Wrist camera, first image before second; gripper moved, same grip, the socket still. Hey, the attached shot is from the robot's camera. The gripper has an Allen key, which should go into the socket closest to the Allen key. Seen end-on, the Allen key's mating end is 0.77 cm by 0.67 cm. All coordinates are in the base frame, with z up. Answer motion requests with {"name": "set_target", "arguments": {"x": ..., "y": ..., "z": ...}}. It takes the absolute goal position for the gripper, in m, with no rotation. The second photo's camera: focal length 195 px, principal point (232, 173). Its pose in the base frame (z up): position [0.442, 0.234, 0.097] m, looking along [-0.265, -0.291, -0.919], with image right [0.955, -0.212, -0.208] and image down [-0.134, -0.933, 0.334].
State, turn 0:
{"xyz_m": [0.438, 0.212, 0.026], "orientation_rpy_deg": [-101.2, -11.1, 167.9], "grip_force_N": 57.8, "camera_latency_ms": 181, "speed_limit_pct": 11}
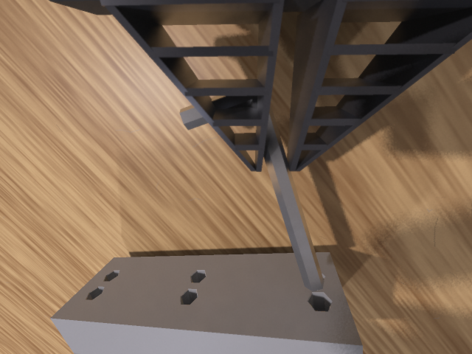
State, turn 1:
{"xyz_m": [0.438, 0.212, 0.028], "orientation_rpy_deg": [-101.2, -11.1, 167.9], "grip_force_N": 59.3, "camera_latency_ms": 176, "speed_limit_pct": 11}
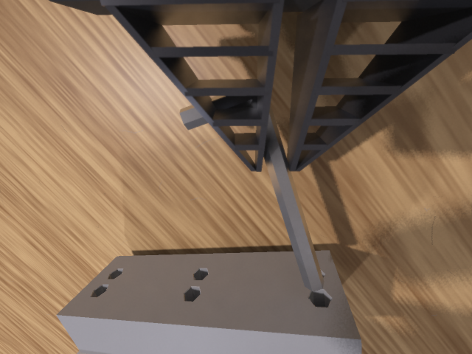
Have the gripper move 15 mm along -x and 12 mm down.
{"name": "set_target", "arguments": {"x": 0.423, "y": 0.212, "z": 0.016}}
